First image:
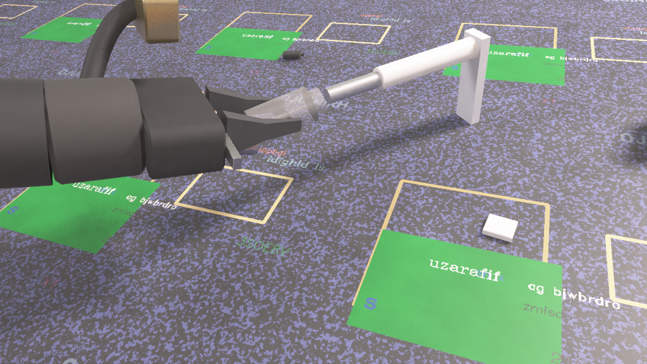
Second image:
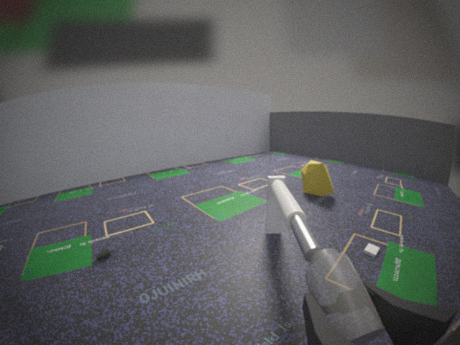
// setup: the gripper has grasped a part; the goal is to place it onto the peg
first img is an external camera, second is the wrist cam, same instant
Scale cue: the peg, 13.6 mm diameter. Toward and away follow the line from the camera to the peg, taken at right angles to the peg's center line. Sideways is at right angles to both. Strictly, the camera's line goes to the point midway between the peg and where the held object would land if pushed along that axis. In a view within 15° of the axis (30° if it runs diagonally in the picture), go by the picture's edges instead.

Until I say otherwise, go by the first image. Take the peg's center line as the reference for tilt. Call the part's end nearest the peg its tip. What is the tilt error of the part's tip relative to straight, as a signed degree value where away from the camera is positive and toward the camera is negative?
-4°

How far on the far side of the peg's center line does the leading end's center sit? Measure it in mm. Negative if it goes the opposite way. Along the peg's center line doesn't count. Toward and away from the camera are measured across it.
-4.4

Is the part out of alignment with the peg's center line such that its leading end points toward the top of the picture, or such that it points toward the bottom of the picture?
up

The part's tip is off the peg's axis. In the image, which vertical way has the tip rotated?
Up
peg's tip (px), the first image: [327, 96]
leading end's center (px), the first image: [321, 99]
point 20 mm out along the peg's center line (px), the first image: [305, 103]
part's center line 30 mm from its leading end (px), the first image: [287, 113]
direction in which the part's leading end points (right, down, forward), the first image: [0.89, -0.41, 0.20]
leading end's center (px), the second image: [323, 259]
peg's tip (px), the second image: [313, 254]
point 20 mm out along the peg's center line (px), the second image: [323, 274]
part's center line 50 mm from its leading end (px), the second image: [349, 325]
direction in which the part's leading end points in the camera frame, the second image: [0.07, -0.34, 0.94]
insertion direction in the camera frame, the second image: [0.06, -0.25, 0.97]
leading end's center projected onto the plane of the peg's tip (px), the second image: [319, 252]
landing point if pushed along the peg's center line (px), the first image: [329, 97]
